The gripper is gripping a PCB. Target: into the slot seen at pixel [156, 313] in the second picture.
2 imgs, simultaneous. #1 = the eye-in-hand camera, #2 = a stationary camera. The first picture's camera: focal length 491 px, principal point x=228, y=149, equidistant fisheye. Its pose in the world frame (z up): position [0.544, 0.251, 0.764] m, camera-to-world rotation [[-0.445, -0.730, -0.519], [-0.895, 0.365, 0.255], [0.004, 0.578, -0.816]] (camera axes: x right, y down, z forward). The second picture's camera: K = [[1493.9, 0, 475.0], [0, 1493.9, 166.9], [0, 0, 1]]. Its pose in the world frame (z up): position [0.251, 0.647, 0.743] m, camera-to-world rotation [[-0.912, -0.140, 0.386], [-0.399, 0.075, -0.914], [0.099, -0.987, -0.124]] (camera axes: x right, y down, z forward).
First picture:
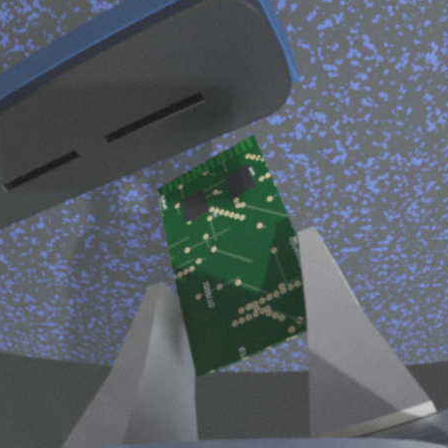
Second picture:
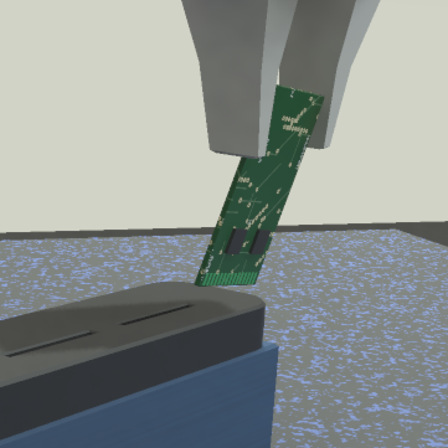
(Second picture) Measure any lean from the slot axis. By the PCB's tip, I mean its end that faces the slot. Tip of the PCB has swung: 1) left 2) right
1
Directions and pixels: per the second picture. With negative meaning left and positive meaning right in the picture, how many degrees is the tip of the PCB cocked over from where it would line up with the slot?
-16°
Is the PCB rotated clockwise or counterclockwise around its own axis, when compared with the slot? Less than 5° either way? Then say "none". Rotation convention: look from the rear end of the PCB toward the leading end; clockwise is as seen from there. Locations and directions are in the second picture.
none
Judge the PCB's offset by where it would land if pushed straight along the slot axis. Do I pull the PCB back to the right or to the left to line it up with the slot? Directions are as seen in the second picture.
left
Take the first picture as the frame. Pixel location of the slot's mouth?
x=151, y=119
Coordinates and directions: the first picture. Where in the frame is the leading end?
x=205, y=163
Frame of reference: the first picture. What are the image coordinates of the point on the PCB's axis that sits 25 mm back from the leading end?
x=225, y=231
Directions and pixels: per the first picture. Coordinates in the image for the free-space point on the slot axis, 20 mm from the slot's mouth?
x=141, y=160
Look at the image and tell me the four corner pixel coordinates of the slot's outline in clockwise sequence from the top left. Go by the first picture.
x=103, y=137, x=199, y=93, x=203, y=100, x=107, y=144
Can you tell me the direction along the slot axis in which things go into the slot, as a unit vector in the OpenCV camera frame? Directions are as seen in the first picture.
[0.00, -0.58, 0.82]
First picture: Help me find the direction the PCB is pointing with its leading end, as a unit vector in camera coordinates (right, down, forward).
[-0.24, -0.66, 0.71]
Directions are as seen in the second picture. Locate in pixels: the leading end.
x=225, y=284
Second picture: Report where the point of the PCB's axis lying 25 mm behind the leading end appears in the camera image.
x=256, y=202
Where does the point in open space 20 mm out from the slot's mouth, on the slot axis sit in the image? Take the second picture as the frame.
x=162, y=243
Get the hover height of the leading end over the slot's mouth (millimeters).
9 mm
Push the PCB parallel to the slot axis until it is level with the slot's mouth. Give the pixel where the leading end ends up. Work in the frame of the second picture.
x=222, y=317
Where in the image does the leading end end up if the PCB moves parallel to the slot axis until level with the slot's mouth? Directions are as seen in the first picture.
x=206, y=144
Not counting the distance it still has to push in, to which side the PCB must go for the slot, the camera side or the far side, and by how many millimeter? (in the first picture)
To the camera side, 6 mm.
